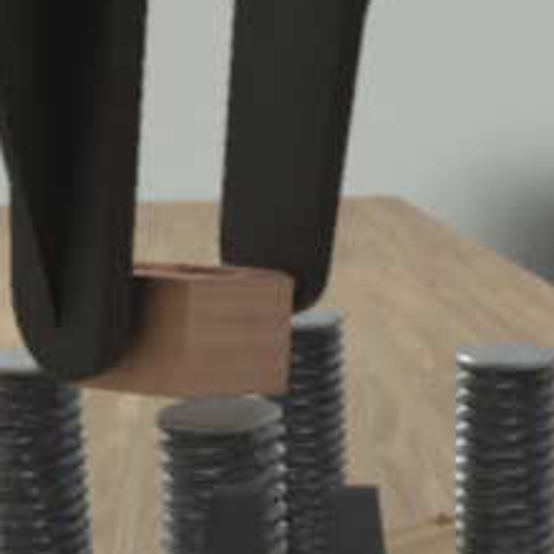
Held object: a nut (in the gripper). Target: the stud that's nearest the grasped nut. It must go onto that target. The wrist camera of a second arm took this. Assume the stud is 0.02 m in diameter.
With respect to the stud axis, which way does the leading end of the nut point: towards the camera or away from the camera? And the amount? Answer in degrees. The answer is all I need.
towards, 3.3 degrees
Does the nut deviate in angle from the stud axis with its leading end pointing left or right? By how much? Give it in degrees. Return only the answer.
left, 5.0 degrees
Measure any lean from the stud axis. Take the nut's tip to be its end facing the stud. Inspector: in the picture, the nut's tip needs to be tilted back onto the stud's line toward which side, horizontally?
Right
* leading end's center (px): (173, 380)
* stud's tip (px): (219, 409)
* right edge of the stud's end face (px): (278, 407)
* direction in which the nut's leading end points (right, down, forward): [-0.06, 0.98, 0.16]
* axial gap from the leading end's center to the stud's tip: 4.5 mm
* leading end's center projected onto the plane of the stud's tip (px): (175, 408)
